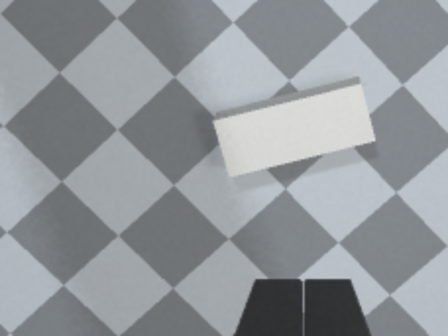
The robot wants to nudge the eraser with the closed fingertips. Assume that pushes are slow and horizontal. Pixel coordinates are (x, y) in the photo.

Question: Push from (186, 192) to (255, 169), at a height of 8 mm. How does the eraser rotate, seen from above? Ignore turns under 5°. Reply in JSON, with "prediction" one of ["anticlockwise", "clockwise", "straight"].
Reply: {"prediction": "anticlockwise"}
